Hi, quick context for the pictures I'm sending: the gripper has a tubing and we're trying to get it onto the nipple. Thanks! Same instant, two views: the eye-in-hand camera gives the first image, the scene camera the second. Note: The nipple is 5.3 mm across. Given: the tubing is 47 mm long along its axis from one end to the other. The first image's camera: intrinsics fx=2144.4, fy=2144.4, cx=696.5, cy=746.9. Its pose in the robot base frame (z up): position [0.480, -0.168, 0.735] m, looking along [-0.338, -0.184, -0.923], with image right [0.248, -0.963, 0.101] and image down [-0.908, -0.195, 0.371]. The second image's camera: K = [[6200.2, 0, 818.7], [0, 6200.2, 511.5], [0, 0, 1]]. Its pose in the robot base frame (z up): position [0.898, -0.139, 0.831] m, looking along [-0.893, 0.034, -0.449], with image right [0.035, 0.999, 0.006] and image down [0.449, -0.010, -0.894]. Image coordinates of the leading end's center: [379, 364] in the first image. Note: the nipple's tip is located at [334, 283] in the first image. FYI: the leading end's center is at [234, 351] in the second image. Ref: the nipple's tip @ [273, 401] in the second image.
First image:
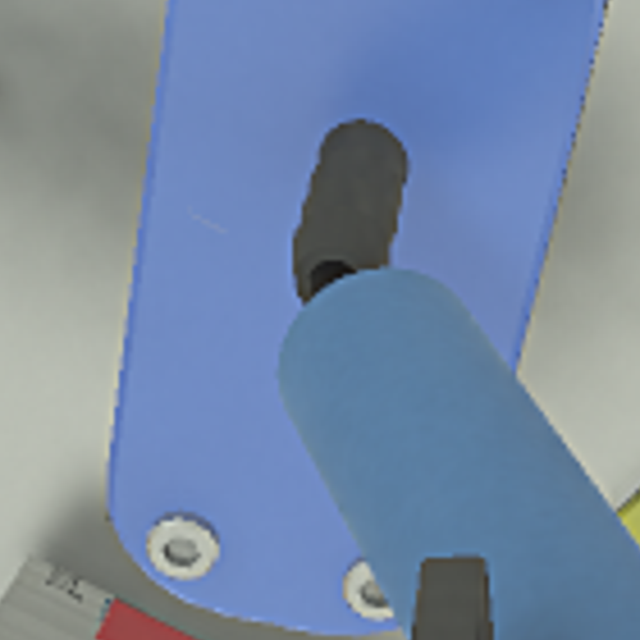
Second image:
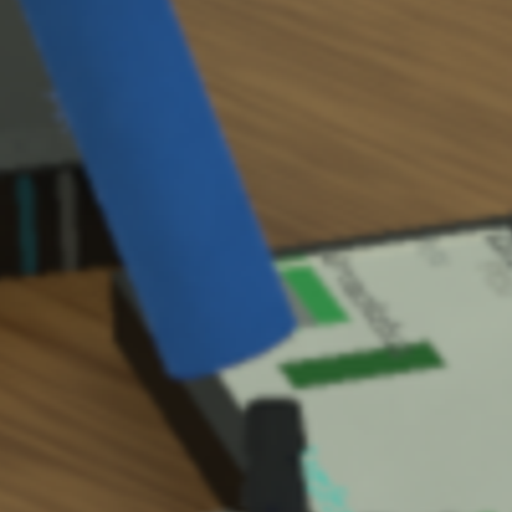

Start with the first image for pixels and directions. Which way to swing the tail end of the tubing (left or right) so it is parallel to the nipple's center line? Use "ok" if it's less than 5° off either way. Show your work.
Leading end at [379, 364]
20 mm back along its center line: [497, 554]
If it were straight, that would be at [340, 567]
The difference has a component of 150.9 px right
At about 22.58 px/mm, that's 150.9 / 22.58 = 6.7 mm
Its tail end leans asin(6.7 / 20) = 20° that way, so its leading end points left
Answer: left
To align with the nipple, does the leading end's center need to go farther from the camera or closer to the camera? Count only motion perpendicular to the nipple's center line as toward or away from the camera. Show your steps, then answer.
The first image: leading end at [379, 364], nipple at [334, 283]
The second image: leading end at [234, 351], nipple at [273, 401]
Let g be the gap along the axis, d the offset away from the first image's camera, and s the offset to the right in the first image
s ≈ 3.1 mm
In the first image it looks 3.4 mm out along the axis: 0.43 g + 0.9 d - 0.03 s = 3.4
In the second image it looks 4.0 mm out along the axis: 0.98 g + 0.18 d + 0.01 s = 4.0
Solving: g = 3.7 mm, d = 2.1 mm
Answer: closer
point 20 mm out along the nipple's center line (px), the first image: [288, 470]
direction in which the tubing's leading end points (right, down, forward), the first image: [-0.38, -0.56, 0.74]
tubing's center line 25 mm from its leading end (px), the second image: [117, 57]
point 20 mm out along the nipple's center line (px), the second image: [268, 148]
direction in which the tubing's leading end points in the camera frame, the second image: [0.34, 0.90, 0.28]
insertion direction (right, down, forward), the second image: [0.00, 0.98, 0.20]
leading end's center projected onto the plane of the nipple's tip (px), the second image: [235, 396]
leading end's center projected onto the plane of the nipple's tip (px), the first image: [385, 333]
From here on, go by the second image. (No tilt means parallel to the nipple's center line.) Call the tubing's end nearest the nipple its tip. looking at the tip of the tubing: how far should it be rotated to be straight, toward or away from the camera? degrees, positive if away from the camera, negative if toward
-4°
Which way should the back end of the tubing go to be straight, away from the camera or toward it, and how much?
Away from the camera, 4 degrees.
